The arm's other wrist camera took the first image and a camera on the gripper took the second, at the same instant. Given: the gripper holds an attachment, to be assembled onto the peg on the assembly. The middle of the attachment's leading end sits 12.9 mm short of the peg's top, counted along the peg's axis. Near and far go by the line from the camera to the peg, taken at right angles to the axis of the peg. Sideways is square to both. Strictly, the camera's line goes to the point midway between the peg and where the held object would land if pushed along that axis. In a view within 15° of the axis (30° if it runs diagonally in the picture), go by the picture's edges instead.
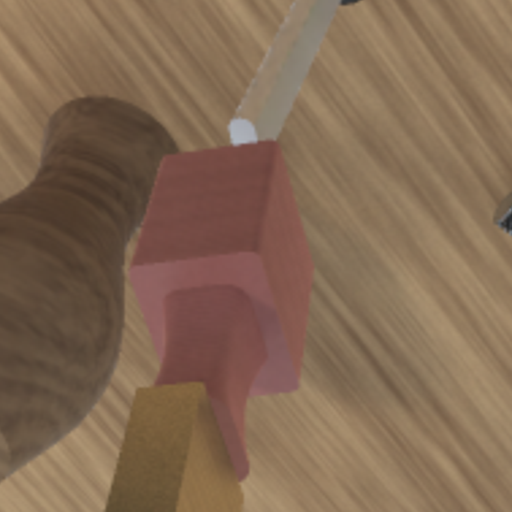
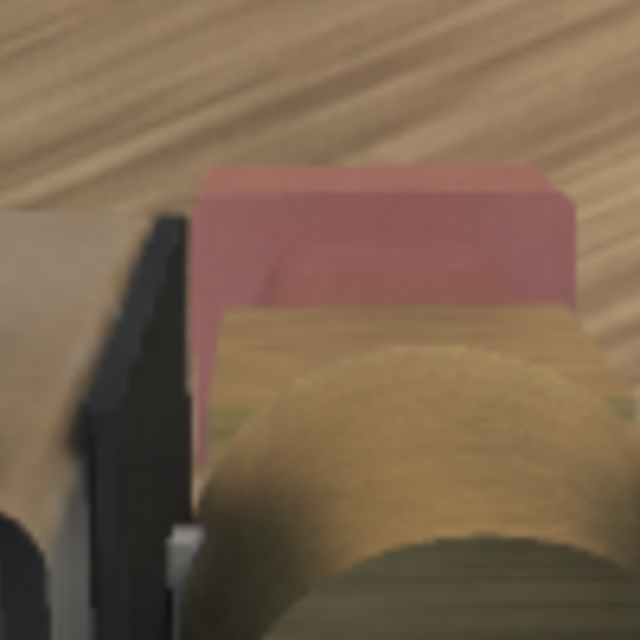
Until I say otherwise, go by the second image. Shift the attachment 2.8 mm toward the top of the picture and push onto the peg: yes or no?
No. Swing the attachment's rear end 8.7° toward the top of the picture, pivoting on its leading end. Roll it 3.6° clockwise, as seen from its rear end. Then make that move, and push it straight on.
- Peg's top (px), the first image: (245, 147)
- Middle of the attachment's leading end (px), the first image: (239, 214)
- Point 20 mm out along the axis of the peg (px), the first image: (193, 252)
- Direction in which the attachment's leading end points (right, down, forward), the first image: [0.10, -0.41, 0.91]
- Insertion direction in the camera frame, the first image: [0.25, -0.42, 0.88]
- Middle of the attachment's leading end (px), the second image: (373, 288)
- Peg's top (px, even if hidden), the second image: (369, 249)
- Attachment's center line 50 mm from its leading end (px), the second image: (408, 428)
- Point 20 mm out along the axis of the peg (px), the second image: (387, 223)
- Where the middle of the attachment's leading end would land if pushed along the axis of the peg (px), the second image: (363, 300)
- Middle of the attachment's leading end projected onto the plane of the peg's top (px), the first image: (270, 148)

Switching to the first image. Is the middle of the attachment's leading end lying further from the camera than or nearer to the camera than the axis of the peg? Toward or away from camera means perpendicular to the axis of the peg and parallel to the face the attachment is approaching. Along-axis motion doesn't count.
Nearer

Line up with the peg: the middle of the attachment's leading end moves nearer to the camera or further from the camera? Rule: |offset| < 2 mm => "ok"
ok
